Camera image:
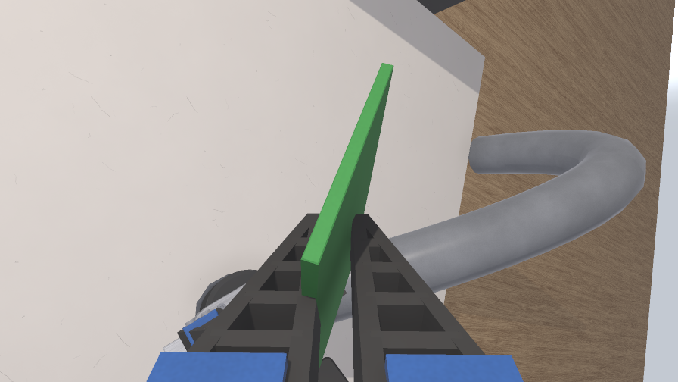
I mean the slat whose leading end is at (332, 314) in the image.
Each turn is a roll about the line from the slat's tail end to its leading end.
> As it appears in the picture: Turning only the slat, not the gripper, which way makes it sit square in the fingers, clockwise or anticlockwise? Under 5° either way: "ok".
anticlockwise
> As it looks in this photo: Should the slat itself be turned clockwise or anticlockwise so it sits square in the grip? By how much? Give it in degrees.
17° anticlockwise
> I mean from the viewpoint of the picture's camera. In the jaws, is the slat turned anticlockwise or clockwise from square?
clockwise
